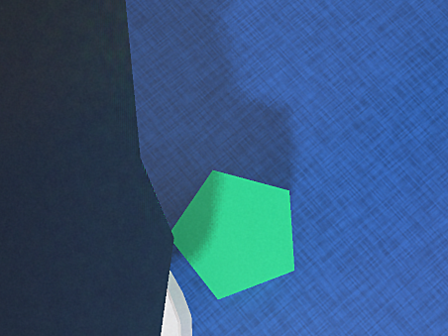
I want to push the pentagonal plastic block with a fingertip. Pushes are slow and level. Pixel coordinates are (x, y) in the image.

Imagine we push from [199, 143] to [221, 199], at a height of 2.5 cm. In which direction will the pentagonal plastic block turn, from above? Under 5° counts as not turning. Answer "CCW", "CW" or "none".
none
